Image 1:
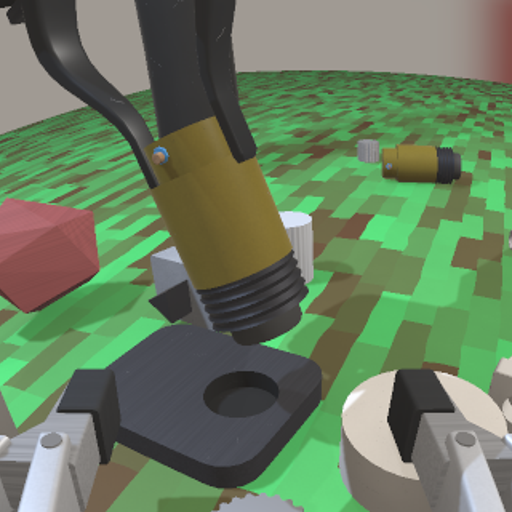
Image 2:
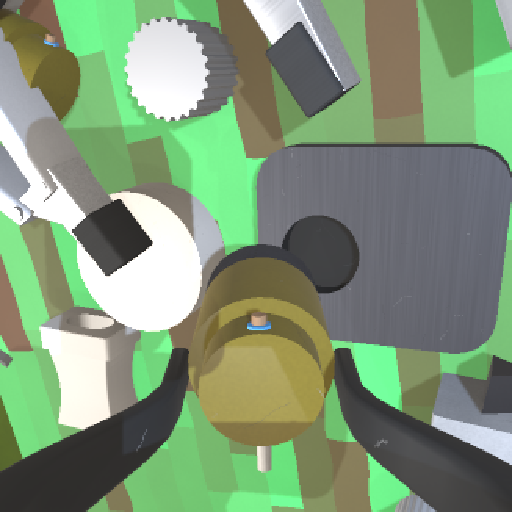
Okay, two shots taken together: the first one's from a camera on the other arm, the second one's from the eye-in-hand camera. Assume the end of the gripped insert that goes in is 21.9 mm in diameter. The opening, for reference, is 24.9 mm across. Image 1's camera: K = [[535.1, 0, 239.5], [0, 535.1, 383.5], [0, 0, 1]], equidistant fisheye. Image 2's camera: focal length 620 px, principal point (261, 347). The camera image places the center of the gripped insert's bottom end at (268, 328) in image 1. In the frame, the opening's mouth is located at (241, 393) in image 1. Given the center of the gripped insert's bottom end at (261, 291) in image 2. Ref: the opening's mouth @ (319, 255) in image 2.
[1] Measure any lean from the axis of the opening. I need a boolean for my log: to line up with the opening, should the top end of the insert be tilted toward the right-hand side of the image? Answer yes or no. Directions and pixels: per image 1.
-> yes
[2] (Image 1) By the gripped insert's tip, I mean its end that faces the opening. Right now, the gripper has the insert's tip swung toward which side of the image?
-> Right
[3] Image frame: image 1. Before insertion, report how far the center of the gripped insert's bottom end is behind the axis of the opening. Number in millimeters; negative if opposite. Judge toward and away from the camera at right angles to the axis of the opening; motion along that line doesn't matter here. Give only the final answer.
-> -2.2
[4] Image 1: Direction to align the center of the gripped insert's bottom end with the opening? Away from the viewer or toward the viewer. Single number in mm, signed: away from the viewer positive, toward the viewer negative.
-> 2.2
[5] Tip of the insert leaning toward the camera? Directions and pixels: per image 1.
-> Yes
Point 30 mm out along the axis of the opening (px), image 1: (232, 312)
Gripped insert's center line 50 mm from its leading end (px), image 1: (201, 170)
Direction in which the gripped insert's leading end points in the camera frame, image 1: [0.38, 0.84, 0.39]
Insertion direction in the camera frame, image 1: [0.08, 0.80, 0.60]
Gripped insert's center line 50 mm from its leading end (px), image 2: (261, 365)
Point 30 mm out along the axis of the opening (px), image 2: (288, 285)
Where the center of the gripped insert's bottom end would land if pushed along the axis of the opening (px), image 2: (289, 266)
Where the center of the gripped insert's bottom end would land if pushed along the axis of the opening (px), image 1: (272, 394)
